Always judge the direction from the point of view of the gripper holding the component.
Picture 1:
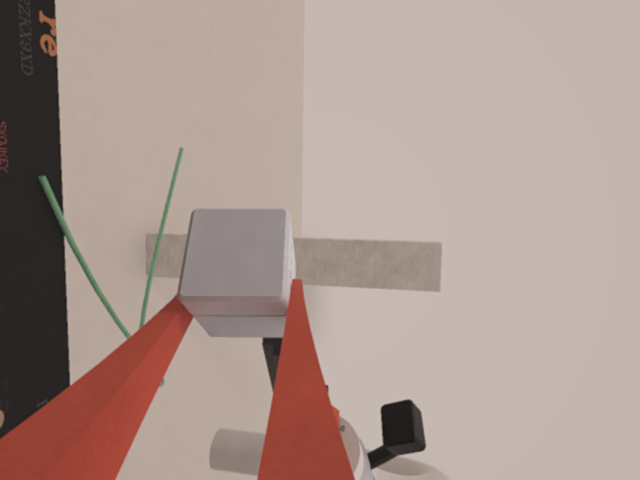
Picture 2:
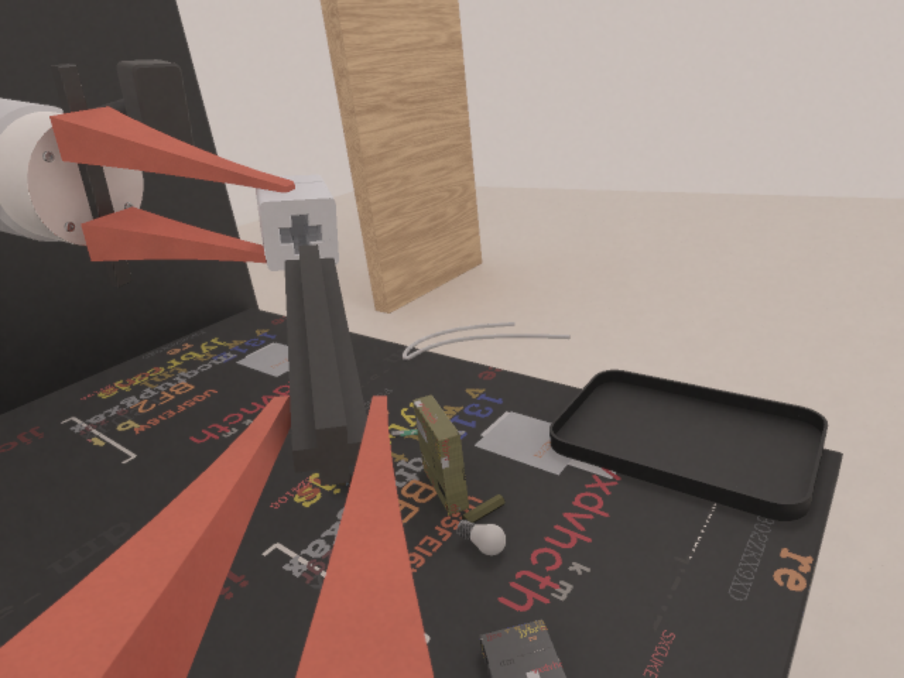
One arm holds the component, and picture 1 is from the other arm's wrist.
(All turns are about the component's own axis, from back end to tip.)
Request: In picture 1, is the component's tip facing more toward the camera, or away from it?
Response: toward
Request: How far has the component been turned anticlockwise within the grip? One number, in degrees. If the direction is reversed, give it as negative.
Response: -2
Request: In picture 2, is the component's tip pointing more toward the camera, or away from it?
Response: away
